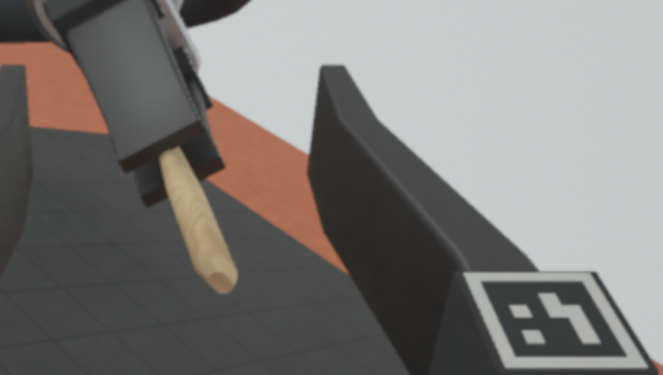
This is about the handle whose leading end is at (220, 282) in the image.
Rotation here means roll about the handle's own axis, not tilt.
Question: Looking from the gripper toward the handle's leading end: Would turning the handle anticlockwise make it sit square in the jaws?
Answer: yes
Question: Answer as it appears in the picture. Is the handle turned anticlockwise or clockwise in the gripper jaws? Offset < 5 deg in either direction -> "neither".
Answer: anticlockwise
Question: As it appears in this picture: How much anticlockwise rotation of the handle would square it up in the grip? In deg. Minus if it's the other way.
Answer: -12
